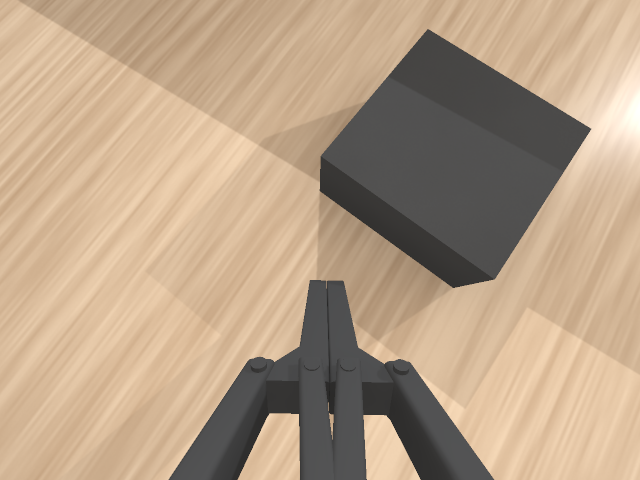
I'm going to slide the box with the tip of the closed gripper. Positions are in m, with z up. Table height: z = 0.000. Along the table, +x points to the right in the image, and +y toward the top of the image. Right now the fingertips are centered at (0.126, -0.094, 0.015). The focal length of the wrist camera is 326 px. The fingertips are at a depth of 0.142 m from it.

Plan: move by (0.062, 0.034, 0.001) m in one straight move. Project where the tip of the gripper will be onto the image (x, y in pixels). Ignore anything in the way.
(460, 217)

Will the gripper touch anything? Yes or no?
Yes

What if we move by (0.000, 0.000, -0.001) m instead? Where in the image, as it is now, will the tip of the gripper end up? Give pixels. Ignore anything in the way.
(326, 292)
